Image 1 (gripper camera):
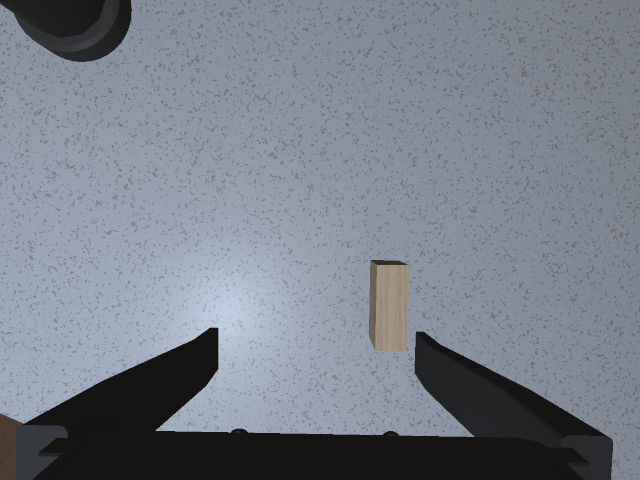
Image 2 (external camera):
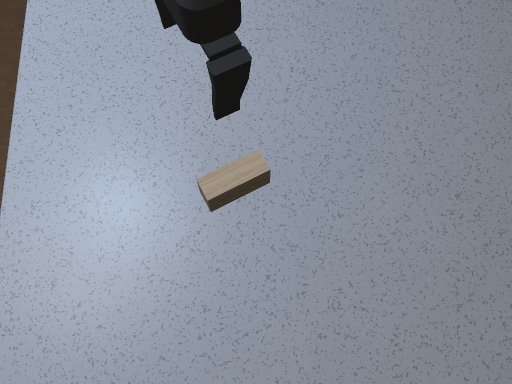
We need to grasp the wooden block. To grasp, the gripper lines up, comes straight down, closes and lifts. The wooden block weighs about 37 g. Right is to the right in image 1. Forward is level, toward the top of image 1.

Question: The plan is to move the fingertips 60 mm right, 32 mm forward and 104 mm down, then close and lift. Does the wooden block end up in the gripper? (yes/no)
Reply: yes

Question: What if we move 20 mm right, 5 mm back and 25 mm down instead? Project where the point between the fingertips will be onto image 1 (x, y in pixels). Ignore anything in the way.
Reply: (352, 342)

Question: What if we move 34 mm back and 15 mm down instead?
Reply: (317, 401)

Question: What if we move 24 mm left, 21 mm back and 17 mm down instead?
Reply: (272, 375)

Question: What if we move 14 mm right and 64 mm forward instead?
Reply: (344, 221)
